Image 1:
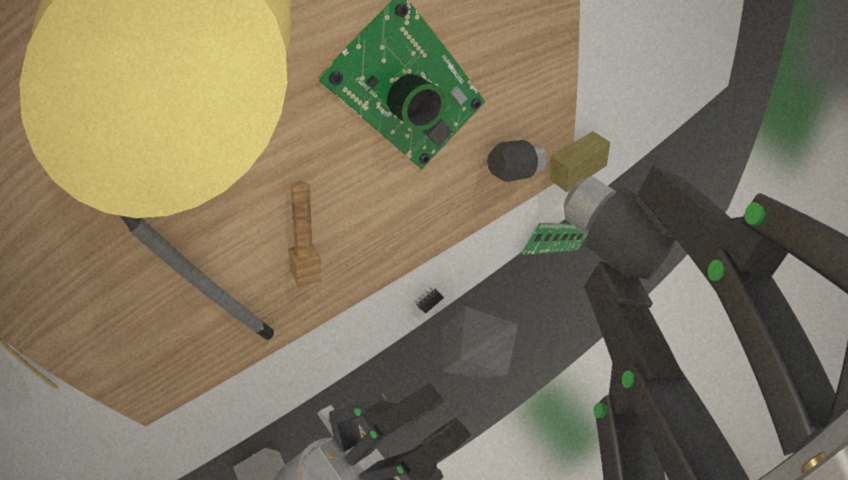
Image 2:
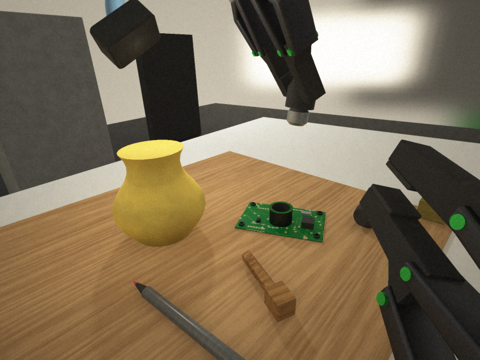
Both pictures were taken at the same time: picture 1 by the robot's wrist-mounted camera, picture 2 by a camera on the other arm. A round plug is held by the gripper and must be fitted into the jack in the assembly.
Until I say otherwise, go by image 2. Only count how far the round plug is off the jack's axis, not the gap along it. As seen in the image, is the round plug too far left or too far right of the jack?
Too far right

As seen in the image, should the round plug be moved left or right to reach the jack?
Left

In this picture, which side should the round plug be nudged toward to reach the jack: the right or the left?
It should be nudged toward the left.

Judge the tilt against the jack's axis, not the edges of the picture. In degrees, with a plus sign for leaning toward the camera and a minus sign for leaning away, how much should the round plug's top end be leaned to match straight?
+3°

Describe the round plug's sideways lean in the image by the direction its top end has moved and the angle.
Right, 7°

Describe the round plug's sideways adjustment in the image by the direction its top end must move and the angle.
Left, 7°

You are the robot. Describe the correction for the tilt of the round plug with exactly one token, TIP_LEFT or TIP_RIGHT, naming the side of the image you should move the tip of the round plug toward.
TIP_RIGHT

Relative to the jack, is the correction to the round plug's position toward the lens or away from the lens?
Toward the lens

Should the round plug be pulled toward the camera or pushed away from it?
pulled

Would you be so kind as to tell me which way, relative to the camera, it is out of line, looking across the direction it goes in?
Away from the camera
